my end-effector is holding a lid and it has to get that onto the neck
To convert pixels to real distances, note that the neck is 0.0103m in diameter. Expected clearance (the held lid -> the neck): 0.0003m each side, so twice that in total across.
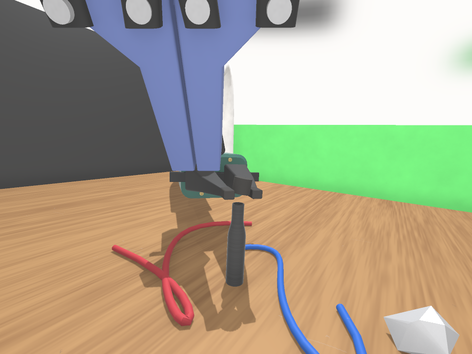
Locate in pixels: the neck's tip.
(238, 203)

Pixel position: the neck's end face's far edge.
(238, 202)

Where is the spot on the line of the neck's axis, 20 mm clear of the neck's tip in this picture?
(239, 180)

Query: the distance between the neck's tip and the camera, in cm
20.0 cm

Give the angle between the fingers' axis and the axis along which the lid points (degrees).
91°

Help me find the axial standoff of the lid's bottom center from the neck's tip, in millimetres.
10.2 mm

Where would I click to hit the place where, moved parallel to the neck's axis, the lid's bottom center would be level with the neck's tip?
(239, 205)

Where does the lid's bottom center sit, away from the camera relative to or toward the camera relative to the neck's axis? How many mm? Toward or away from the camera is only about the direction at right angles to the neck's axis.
Can't tell exactly from this view: somewhere between 11.0 mm toward and 3.0 mm away. A closer look or another angle would help.

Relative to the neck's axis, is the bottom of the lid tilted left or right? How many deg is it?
Left, 9°
